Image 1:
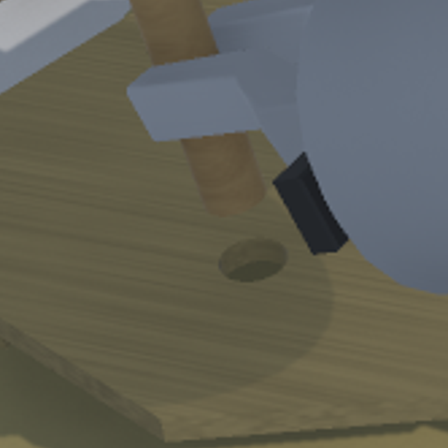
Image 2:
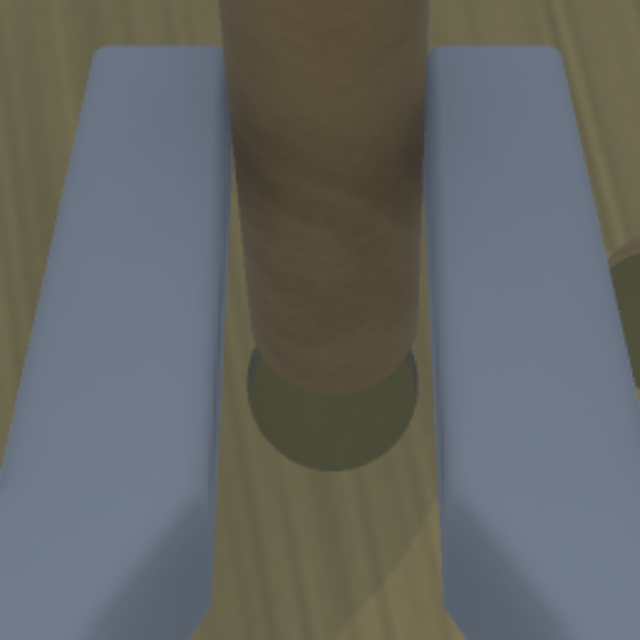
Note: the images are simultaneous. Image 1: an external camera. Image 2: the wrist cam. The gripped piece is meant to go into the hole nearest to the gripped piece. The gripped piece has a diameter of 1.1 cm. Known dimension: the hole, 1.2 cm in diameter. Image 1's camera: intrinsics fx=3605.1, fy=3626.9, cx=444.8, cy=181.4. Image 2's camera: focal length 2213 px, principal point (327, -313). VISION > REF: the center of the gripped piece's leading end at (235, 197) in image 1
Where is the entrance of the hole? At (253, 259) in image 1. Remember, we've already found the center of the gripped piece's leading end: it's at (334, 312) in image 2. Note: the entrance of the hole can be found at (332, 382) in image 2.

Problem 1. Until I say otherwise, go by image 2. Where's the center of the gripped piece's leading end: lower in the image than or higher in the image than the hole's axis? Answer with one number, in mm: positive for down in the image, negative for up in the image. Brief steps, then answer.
Tip at (334, 312), hole at (332, 382)
Gap along the axis ≈ 12.7 mm
Pushed straight in, it lands at (333, 361)
Its miss has a component of 21.1 px up in the image
Scale that way ≈ 14.61 px/mm
Offset = 21.1 / 14.61 = 1.4 mm
So: -1.4
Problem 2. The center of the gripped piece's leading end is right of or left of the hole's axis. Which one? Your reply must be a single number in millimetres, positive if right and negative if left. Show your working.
Tip at (334, 312), hole at (332, 382)
Gap along the axis ≈ 12.7 mm
Pushed straight in, it lands at (333, 361)
Its miss has a component of 0.9 px right
Scale that way ≈ 14.35 px/mm
Offset = 0.9 / 14.35 = 0.1 mm
So: 0.1
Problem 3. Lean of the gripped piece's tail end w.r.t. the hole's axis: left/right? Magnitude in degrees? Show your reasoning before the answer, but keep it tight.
Tip at (334, 312)
30 mm back along its center line: (326, 74)
If it were straight, that would be at (335, 163)
The difference has a component of 9.0 px left
At about 18.54 px/mm, that's 9.0 / 18.54 = 0.5 mm
Its tail end leans asin(0.5 / 30) = 1° that way, so its tip points right
So: Left, 1 degree
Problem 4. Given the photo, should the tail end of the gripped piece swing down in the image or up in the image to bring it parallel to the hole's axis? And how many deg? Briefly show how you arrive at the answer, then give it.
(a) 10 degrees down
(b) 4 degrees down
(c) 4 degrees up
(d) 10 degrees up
Tip at (334, 312)
30 mm back along its center line: (326, 74)
If it were straight, that would be at (335, 163)
The difference has a component of 91.7 px up in the image
At about 17.8 px/mm, that's 91.7 / 17.8 = 5.2 mm
Its tail end leans asin(5.2 / 30) = 10° that way, so its tip points down in the image
So: a
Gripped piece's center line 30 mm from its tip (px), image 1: (181, 46)
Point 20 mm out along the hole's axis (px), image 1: (235, 165)
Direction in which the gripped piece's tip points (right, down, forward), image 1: [0.26, 0.82, 0.51]
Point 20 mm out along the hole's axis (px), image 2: (333, 304)
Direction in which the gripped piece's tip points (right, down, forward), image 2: [0.02, 0.65, 0.76]
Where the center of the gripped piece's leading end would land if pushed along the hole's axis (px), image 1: (246, 257)
